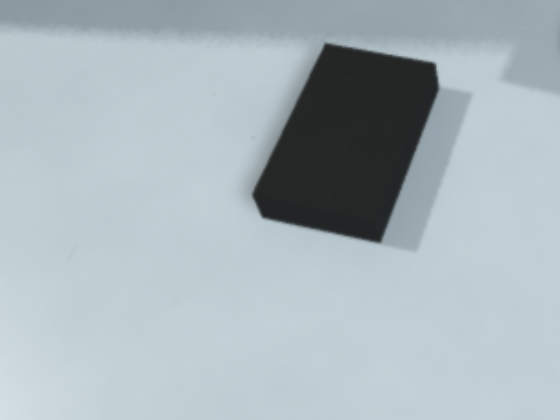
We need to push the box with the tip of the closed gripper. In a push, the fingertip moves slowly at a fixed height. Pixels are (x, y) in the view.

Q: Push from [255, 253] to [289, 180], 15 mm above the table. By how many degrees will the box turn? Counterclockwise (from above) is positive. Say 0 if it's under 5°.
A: -11
